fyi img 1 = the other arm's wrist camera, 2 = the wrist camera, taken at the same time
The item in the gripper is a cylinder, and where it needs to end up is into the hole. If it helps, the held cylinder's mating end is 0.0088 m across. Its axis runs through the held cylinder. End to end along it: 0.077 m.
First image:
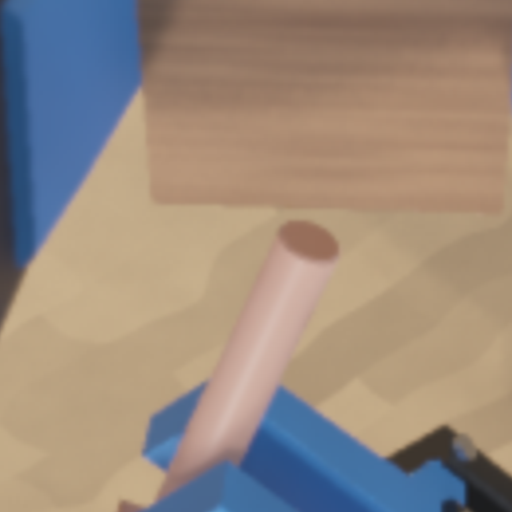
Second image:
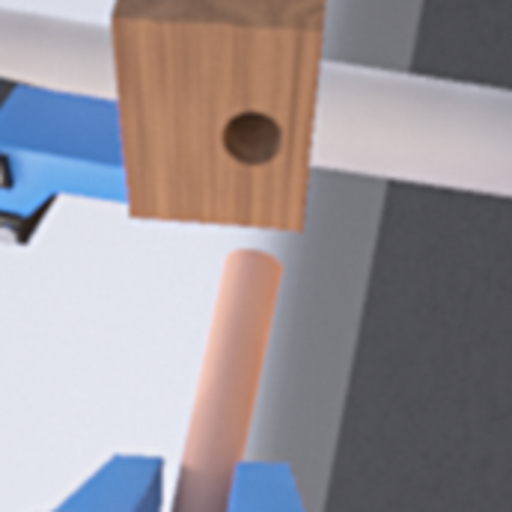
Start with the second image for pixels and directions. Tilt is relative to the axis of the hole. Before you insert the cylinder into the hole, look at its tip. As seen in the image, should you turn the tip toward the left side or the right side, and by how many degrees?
The left side, 3 degrees
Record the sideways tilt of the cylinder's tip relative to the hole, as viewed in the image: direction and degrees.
Right, 3°
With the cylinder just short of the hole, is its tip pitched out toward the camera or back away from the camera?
Out toward the camera
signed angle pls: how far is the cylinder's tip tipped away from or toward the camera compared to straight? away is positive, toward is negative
-22°
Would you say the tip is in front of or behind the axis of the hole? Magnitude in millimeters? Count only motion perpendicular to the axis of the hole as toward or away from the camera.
Behind, 3.1 mm
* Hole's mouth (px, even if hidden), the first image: (336, 95)
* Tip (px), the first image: (310, 239)
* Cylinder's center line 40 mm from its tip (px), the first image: (206, 459)
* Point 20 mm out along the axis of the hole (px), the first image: (335, 227)
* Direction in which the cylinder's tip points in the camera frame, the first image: [0.39, -0.85, -0.34]
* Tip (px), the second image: (254, 261)
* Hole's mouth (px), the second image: (252, 139)
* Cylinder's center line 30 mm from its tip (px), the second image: (213, 451)
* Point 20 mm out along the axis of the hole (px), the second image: (239, 222)
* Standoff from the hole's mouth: 24.4 mm
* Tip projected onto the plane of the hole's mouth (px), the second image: (268, 158)
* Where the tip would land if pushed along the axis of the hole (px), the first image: (310, 81)
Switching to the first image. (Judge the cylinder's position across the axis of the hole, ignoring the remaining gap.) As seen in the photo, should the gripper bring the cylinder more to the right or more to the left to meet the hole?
It should bring it more to the right.
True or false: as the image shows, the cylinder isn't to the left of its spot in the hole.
False
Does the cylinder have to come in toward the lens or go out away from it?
in
